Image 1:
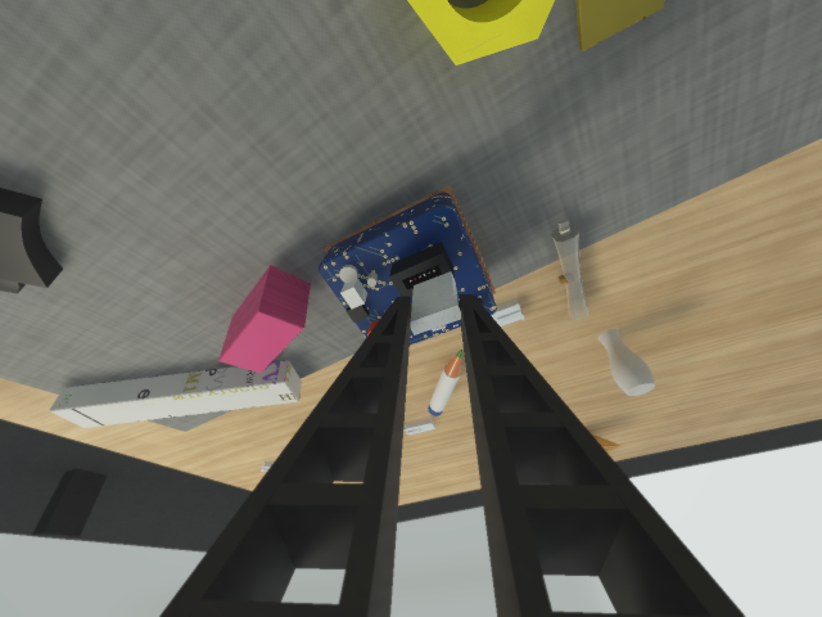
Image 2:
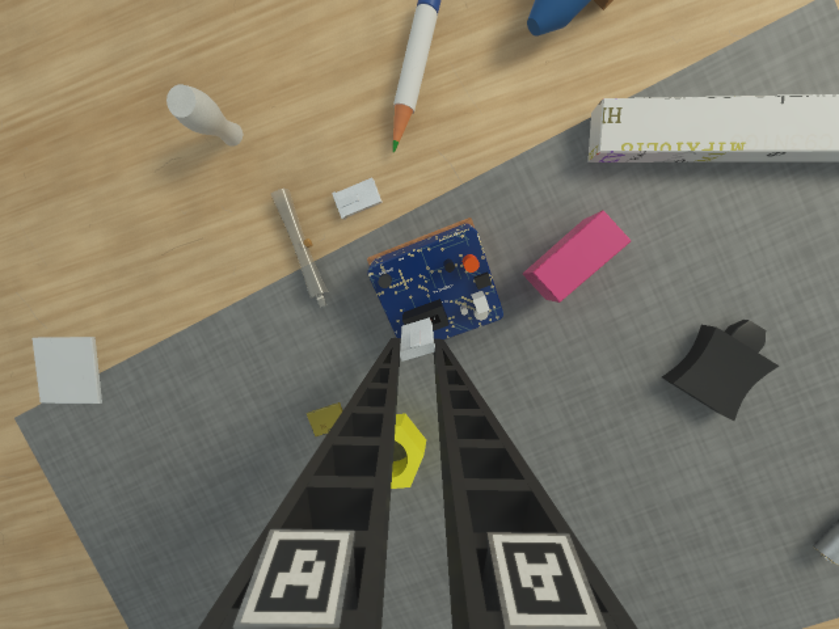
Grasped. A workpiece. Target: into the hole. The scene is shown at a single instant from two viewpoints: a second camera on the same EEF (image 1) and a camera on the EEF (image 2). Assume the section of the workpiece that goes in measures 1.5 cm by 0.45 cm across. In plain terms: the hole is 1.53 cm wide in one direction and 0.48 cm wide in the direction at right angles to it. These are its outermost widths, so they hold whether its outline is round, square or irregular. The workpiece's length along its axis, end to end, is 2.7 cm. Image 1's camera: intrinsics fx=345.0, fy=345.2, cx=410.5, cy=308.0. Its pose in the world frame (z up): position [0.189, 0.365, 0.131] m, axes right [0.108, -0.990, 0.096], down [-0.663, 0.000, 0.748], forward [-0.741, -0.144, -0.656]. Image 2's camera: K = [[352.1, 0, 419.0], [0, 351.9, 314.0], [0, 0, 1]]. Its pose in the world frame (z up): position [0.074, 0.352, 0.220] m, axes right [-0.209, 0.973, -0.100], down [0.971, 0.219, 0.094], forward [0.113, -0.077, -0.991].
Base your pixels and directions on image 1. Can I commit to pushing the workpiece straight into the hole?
No. Tilt the workpiece's rear end 3° away from the viewer, pivoting on its tip. Roll it 3° anticlockwise, as seen from its rear end. Move the workpiece 5 mm to the left. Then push it straight in.
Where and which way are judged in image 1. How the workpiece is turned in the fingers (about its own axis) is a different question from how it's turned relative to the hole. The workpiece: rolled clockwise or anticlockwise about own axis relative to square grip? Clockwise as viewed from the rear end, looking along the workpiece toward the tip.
anticlockwise
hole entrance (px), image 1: [422, 277]
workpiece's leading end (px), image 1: [434, 283]
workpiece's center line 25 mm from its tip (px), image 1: [435, 318]
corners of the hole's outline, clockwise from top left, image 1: [401, 280], [437, 264], [442, 275], [407, 290]
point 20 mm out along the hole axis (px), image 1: [421, 305]
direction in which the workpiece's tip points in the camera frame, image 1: [0.05, -0.49, 0.87]
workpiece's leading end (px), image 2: [417, 325]
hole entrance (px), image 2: [425, 322]
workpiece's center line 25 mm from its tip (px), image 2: [417, 350]
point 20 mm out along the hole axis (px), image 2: [427, 339]
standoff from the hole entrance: 4 mm
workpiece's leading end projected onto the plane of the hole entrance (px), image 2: [417, 322]
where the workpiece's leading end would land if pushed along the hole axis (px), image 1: [434, 278]
